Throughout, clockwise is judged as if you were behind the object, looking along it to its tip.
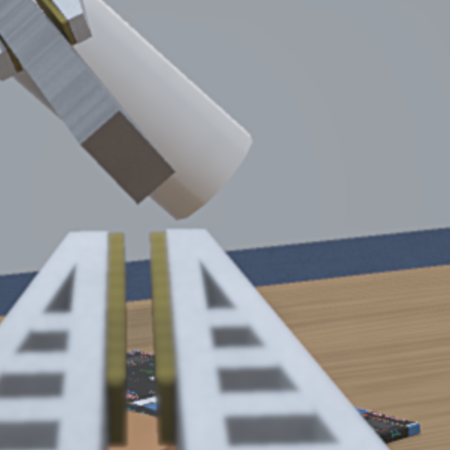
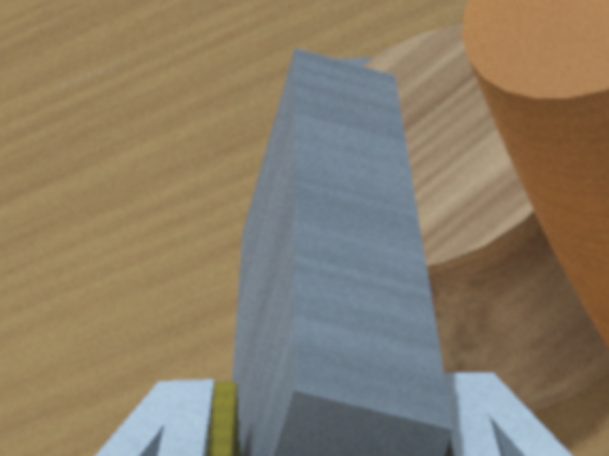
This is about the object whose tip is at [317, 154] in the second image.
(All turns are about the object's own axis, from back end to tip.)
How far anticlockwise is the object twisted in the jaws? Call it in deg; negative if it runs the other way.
-17
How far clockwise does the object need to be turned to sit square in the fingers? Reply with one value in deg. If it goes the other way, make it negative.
-17
